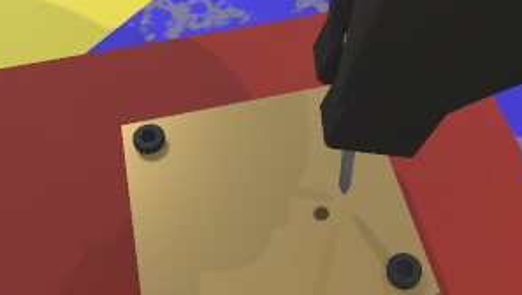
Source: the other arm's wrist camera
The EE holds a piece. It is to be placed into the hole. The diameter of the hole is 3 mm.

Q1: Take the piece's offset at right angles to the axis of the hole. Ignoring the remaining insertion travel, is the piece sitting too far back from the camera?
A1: Yes.
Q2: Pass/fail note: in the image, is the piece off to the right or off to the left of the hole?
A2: Off to the right
